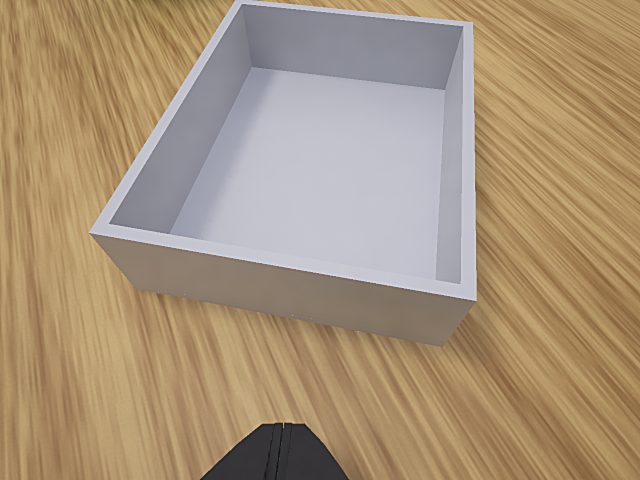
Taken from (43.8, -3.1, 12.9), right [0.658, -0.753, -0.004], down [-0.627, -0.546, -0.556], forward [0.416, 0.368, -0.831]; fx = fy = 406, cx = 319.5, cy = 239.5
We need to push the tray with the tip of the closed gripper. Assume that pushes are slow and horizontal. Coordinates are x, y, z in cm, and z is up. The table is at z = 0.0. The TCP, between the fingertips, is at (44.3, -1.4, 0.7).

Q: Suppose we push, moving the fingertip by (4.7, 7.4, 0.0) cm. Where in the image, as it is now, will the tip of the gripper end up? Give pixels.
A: (229, 203)

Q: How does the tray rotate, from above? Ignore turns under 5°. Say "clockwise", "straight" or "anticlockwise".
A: clockwise

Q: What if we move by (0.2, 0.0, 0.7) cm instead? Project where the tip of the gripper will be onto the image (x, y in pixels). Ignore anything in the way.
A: (287, 436)

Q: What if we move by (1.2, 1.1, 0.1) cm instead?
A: (284, 382)
